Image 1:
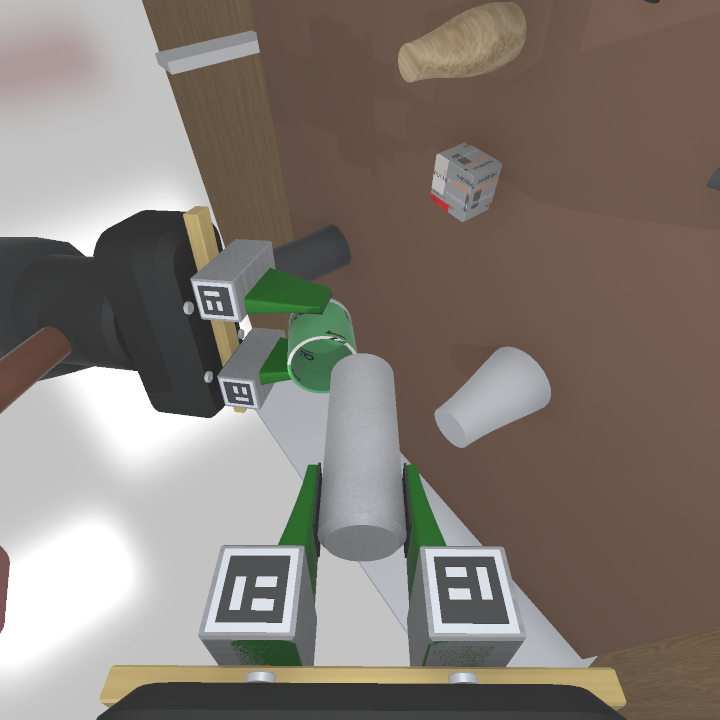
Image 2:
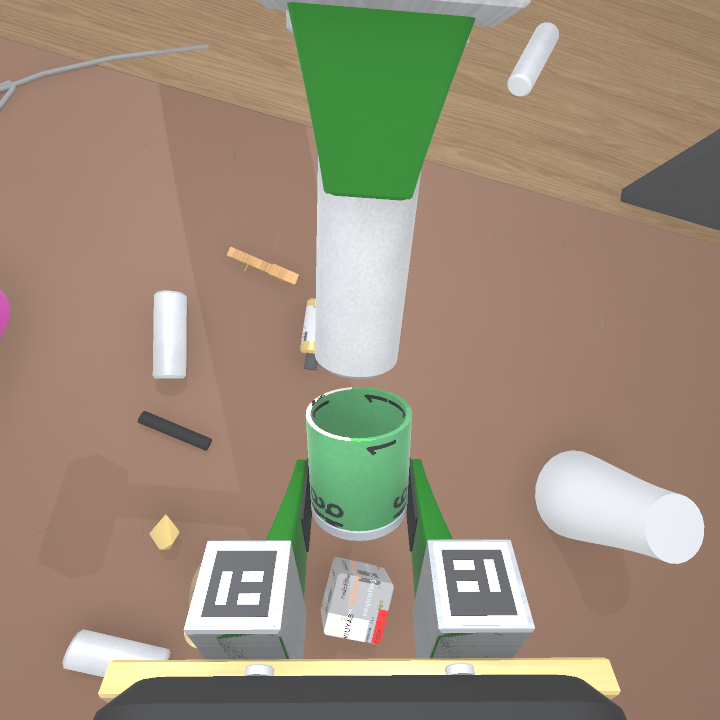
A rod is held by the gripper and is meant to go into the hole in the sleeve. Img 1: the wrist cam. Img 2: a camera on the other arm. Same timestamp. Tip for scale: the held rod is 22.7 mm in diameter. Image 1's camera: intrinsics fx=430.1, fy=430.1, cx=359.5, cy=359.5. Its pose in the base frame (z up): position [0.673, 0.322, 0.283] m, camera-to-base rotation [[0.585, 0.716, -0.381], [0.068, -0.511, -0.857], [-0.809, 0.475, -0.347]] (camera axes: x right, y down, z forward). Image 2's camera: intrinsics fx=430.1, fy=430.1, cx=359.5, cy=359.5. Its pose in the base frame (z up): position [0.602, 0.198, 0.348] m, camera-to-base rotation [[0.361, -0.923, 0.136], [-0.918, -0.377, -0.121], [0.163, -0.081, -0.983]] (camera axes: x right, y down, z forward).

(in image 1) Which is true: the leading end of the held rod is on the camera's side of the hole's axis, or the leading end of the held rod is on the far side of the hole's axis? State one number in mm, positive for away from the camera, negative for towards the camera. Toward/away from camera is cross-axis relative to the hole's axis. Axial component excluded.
0.0

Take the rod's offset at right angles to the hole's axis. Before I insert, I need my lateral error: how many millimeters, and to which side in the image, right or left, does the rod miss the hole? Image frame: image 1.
13.9 mm, right

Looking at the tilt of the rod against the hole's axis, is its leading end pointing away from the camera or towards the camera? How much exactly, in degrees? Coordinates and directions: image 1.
4° towards

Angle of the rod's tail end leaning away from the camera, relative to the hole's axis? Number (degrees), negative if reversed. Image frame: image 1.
4

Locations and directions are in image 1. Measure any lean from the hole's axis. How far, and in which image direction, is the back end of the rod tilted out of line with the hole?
7° to the left

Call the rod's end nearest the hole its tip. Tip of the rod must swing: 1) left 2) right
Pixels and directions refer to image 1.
1
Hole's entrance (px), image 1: x=323, y=366
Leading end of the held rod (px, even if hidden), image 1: x=362, y=374
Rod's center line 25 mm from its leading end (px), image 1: x=362, y=426
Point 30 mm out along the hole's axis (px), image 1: x=327, y=421
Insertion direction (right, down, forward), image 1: [-0.11, -0.59, 0.80]
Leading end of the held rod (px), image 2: x=355, y=360
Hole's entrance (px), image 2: x=358, y=411
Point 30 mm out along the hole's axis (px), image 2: x=358, y=296
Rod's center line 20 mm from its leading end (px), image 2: x=360, y=293
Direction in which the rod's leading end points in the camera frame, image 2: [-0.07, 0.86, 0.50]
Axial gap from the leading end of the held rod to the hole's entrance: 7.9 mm
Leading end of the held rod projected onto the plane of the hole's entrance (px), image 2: x=355, y=386
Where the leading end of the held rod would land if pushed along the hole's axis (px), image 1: x=359, y=361

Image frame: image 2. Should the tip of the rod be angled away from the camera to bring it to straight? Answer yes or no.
no

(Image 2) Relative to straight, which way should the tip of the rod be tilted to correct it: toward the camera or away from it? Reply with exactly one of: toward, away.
toward

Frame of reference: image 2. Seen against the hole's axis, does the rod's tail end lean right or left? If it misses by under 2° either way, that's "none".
Right

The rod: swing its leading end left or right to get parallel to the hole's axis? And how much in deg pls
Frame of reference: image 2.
4° right
